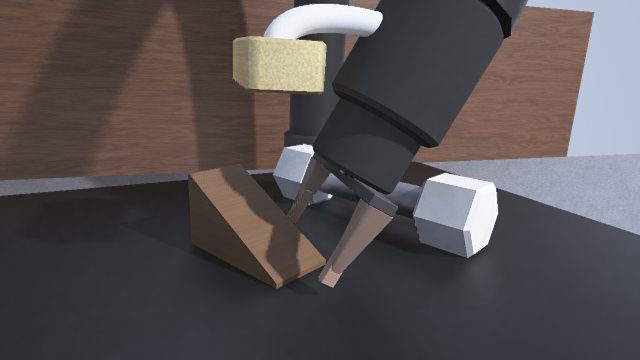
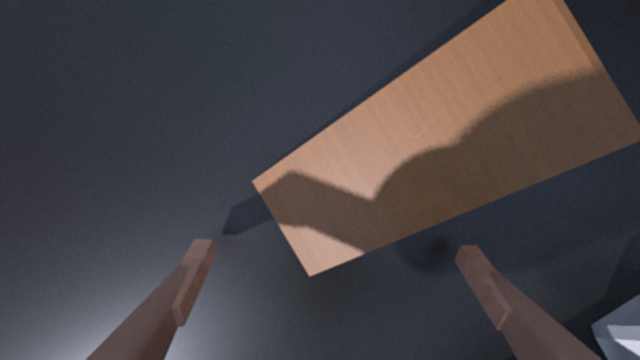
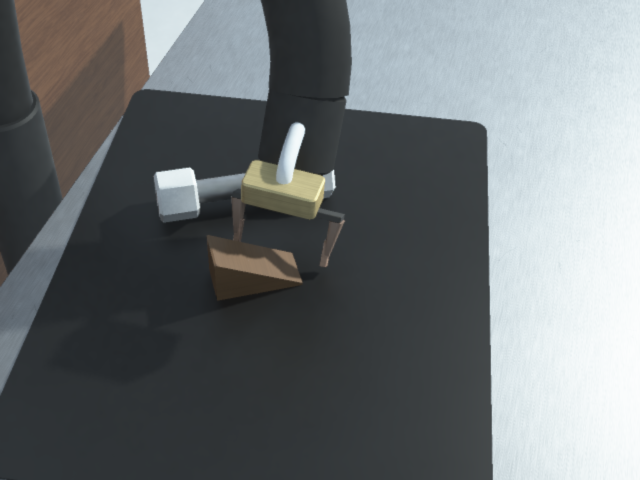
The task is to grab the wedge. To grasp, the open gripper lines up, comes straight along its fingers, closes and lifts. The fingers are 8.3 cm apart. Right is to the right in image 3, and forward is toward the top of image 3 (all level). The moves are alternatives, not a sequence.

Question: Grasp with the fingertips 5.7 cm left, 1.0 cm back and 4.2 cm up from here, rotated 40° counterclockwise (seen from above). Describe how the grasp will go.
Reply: The fingers miss it, and close on air.

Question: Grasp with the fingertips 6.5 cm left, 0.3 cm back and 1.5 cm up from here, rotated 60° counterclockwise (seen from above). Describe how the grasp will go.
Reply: The fingers miss it, and close on air.

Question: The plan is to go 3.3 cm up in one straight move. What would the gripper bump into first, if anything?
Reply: Nothing
